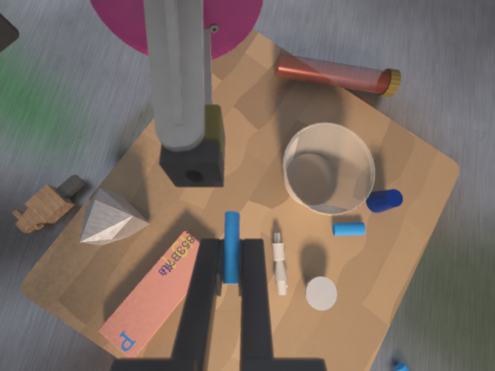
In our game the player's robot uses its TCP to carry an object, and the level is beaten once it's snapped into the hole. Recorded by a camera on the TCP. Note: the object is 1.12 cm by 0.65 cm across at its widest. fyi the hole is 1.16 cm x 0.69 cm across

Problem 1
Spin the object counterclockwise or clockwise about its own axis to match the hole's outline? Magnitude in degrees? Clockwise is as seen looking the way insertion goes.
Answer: clockwise, 6 degrees
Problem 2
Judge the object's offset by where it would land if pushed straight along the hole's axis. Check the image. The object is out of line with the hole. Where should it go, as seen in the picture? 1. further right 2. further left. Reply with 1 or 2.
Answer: 2
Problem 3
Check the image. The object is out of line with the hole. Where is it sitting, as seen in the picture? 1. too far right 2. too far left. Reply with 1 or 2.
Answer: 1
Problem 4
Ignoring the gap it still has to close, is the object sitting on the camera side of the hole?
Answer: No
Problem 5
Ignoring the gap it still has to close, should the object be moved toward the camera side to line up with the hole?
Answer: Yes
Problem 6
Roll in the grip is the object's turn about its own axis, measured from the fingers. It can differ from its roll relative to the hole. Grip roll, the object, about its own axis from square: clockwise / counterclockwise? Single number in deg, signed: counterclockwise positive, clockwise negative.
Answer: 6
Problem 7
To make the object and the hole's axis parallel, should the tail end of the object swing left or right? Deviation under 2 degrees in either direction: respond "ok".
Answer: ok
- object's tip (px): [232, 214]
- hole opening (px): [194, 176]
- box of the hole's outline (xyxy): [184, 170, 204, 181]
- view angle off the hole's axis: 69 degrees
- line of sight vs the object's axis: 76 degrees
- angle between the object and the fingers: 45 degrees
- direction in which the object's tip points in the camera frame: [0.00, -0.94, 0.34]
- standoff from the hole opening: 0.009 m
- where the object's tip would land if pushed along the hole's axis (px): [232, 193]
